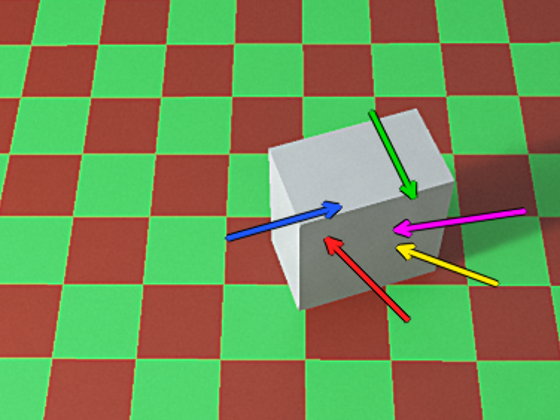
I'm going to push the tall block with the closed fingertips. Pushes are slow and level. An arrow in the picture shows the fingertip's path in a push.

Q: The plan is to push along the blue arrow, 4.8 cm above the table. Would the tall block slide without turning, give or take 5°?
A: No
